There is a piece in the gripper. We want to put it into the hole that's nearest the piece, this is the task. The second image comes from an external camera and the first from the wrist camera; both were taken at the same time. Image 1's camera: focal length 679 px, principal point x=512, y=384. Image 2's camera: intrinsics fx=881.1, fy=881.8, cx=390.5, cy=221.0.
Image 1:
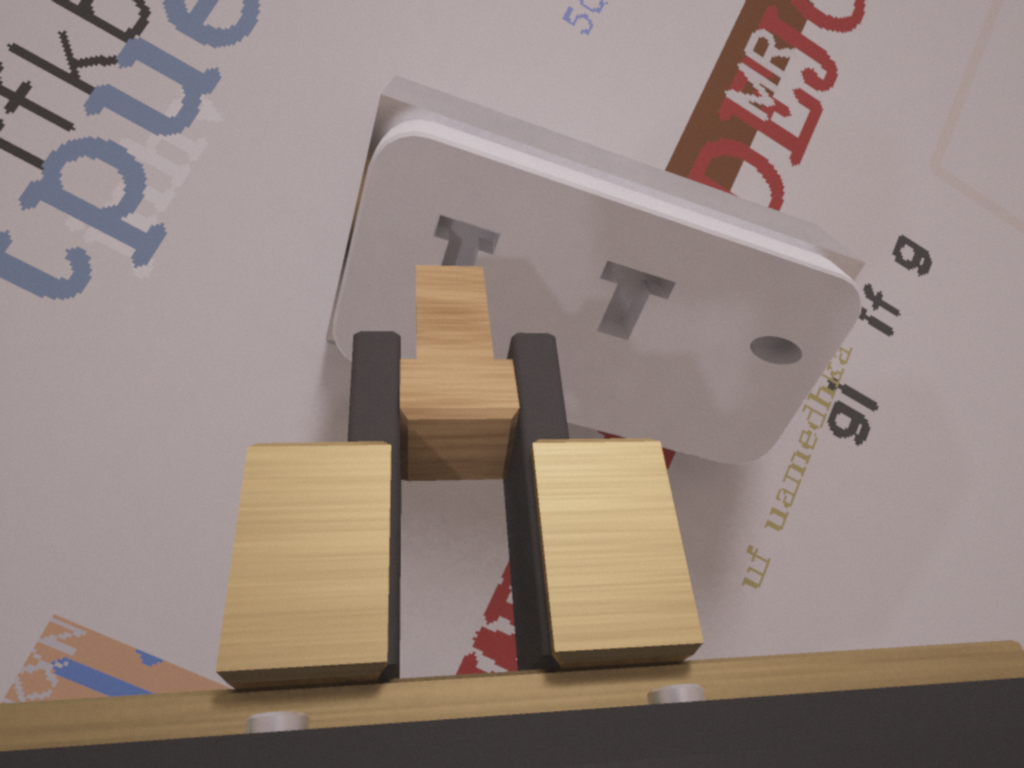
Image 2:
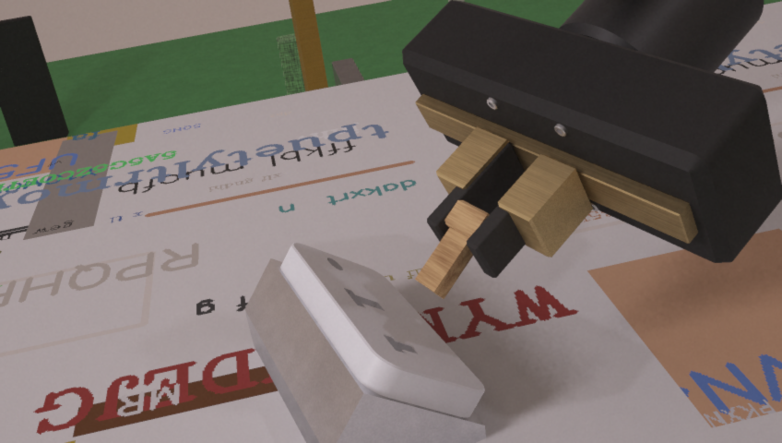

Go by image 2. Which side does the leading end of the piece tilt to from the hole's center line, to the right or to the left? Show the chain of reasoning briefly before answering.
Leading end at x=432, y=291
30 mm back along its center line: x=477, y=223
If it were straight, that would be at x=471, y=219
The difference has a component of 7.5 px to the right
At about 2.75 px/mm, that's 7.5 / 2.75 = 2.7 mm
Its back end leans asin(2.7 / 30) = 5° that way, so its leading end points to the left
Final answer: Left
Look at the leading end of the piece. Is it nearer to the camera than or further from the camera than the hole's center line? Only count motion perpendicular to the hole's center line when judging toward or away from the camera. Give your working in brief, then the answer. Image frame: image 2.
Image 2: leading end at x=432, y=291, hole at x=402, y=345
Image 1: leading end at x=448, y=292, hole at x=461, y=253
Let g be the gap along the axis, d the offset away from image 2's camera, and s the offset to the right in image 2
s ≈ -0.1 mm
In image 2 it looks 22.7 mm out along the axis: 0.96 g + 0.29 d = 22.7
In image 1 it looks -1.7 mm across the axis (right is positive): 0.65 d - 0.76 s = -1.7
Solving: g = 24.5 mm, d = -2.7 mm
Final answer: Nearer
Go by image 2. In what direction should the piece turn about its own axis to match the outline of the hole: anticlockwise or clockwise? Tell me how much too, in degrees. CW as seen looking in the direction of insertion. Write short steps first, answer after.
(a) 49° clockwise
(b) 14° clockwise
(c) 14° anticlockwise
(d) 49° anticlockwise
Across its leading end, its midline runs from x=422, y=284 to x=441, y=297
Matched to the hole, that would run from x=424, y=286 to x=439, y=295
So it's rolled about 14° anticlockwise
Final answer: b
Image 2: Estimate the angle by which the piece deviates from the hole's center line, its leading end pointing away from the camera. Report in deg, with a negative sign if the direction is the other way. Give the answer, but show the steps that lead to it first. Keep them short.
If it were straight, the piece would be seen about 77° from end-on
It's seen about 92° from end-on
Its back end leans 92 - 77 = 15° further from the camera, so its leading end points nearer to the camera
Final answer: -15
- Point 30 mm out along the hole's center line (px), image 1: x=456, y=319
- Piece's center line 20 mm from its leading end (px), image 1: x=453, y=376
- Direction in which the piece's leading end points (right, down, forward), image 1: [-0.10, -0.72, 0.69]
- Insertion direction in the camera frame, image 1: [-0.04, -0.52, 0.85]
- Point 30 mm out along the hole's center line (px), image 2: x=440, y=276
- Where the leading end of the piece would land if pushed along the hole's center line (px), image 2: x=401, y=347
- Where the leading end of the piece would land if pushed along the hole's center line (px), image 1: x=453, y=242
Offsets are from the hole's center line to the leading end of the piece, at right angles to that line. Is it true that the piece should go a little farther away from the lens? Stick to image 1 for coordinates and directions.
Yes
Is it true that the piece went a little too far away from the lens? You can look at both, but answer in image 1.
No
